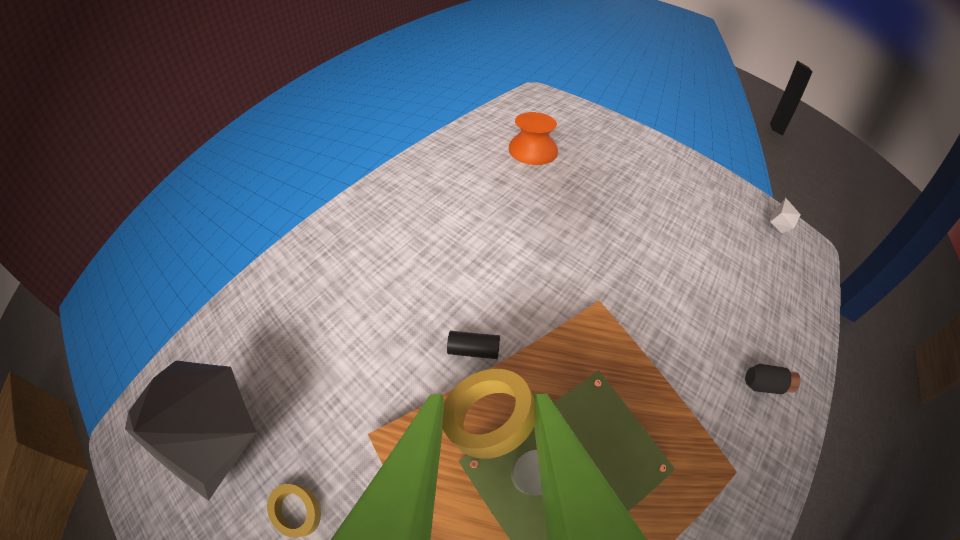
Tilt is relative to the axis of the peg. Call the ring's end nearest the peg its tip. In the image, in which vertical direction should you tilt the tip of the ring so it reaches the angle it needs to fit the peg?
Up

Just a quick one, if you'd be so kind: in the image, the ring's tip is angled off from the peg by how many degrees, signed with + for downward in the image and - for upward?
+20.1°

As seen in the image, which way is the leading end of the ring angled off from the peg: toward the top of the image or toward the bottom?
bottom

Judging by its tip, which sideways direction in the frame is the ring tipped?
Right

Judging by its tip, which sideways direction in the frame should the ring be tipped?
Left

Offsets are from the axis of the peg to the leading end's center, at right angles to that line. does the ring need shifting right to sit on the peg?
yes

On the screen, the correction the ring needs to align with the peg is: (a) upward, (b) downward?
(b) downward

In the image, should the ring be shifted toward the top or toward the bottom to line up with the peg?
Toward the bottom
